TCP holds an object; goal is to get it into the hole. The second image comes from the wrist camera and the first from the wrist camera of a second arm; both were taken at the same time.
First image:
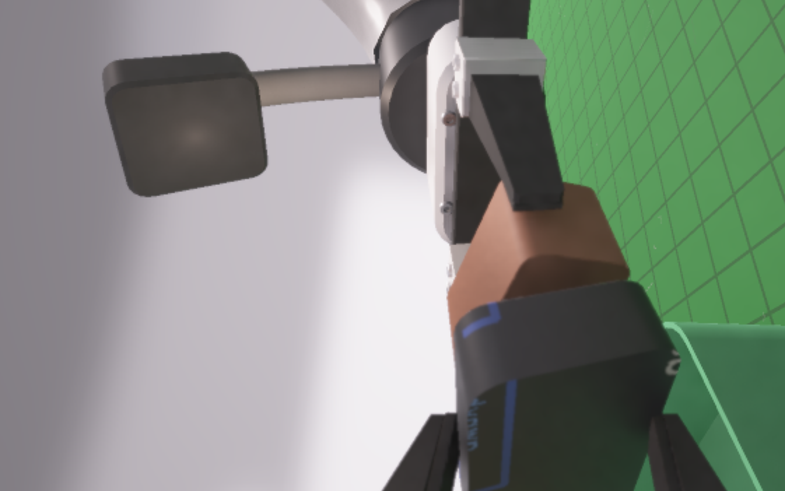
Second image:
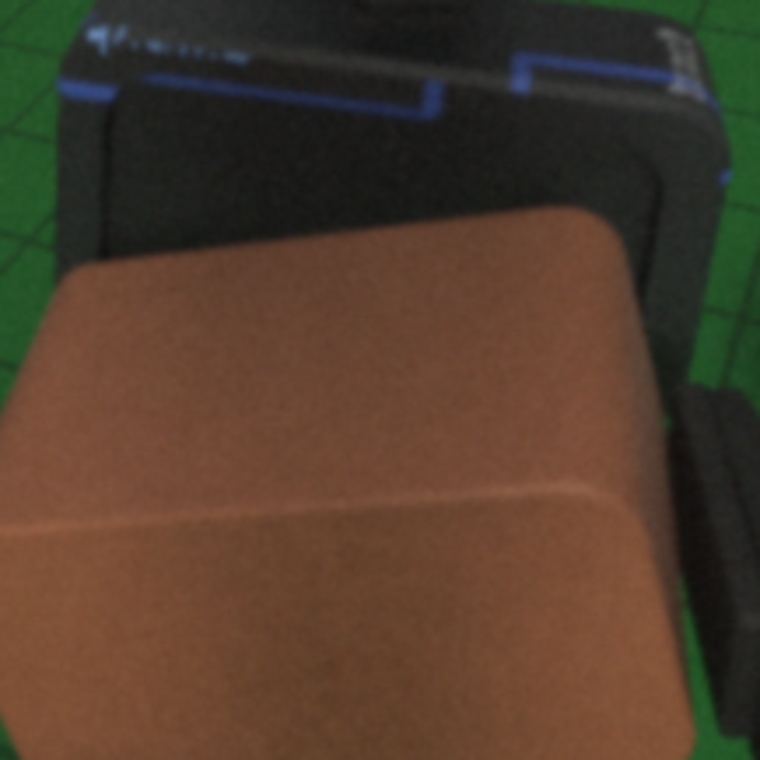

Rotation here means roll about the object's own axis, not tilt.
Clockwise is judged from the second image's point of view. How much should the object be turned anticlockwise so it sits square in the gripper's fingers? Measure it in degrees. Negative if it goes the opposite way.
-16

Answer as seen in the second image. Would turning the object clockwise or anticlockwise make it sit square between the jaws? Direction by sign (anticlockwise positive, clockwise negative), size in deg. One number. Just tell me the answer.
-16

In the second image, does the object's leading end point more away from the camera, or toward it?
Away

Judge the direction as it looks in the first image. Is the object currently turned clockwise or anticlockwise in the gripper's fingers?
Clockwise

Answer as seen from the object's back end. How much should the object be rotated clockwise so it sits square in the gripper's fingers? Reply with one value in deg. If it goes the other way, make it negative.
16
